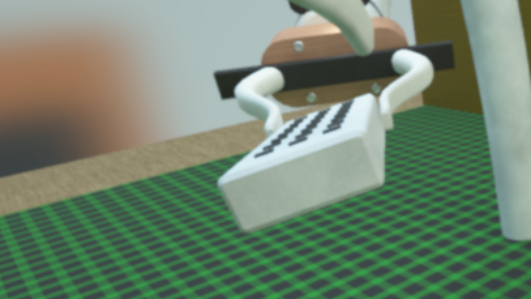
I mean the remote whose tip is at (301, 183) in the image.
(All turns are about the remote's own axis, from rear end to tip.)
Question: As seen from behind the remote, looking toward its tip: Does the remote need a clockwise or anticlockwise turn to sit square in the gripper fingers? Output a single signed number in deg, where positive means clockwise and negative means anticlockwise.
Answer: -11.0
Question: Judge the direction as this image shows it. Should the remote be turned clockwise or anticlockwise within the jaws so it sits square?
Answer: clockwise
